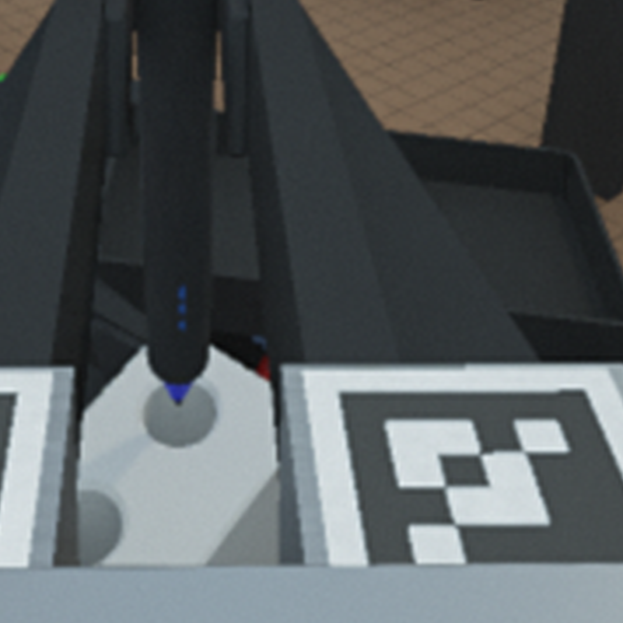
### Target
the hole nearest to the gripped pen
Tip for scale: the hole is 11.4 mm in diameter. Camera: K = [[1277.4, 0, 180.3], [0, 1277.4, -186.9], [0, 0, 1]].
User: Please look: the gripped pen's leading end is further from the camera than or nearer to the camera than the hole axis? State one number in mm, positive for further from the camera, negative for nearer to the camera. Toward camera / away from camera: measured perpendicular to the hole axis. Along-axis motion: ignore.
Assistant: -0.7

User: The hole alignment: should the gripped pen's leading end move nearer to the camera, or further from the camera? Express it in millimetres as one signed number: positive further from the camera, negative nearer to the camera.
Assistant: 0.7

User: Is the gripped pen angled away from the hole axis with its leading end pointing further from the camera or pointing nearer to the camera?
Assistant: further

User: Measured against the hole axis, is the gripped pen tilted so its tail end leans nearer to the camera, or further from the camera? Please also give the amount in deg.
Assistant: nearer, 7°

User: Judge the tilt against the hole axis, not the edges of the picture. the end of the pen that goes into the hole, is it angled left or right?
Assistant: left

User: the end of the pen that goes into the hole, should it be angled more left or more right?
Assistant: right
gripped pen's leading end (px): [178, 402]
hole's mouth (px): [178, 409]
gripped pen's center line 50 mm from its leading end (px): [177, 196]
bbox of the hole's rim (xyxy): [141, 376, 216, 443]
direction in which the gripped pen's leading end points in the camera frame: [0.00, 0.80, 0.60]
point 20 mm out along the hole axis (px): [170, 320]
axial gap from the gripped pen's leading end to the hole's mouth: 2.5 mm
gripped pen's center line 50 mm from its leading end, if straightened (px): [155, 158]
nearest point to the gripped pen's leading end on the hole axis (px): [177, 398]
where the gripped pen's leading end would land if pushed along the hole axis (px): [179, 413]
